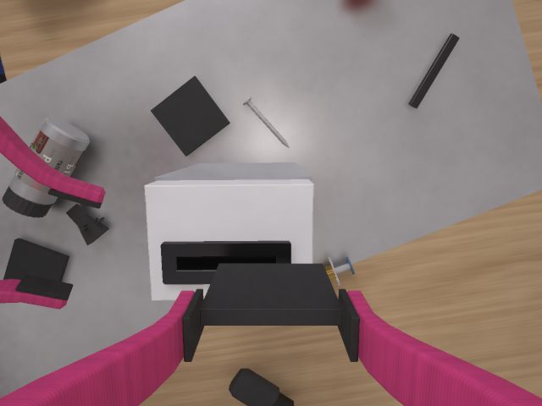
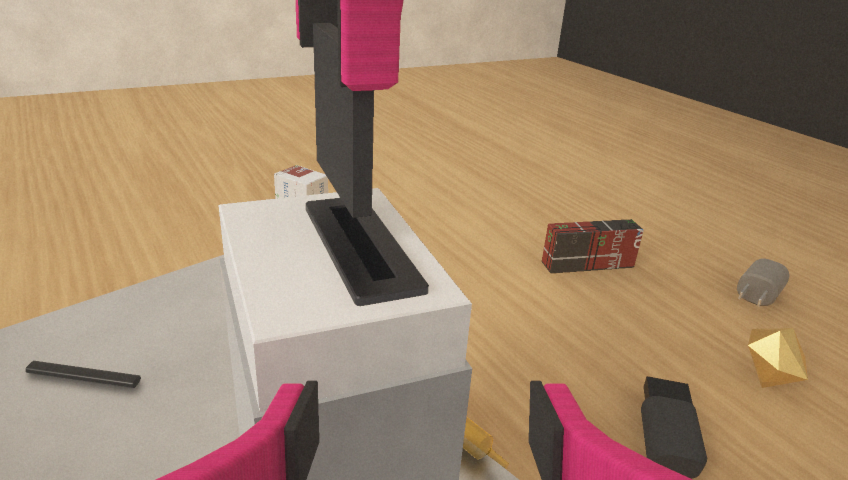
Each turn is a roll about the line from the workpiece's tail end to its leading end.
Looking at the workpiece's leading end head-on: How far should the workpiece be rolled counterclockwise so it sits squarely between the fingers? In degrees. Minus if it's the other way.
0
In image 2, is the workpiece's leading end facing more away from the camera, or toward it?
Away
